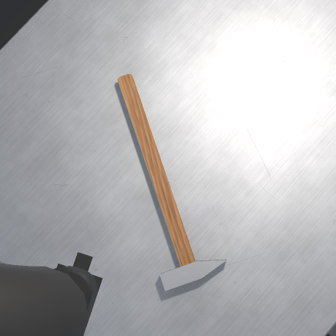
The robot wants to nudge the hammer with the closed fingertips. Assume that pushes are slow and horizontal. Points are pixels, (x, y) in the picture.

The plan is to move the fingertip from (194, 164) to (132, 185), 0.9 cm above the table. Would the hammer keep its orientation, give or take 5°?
No.
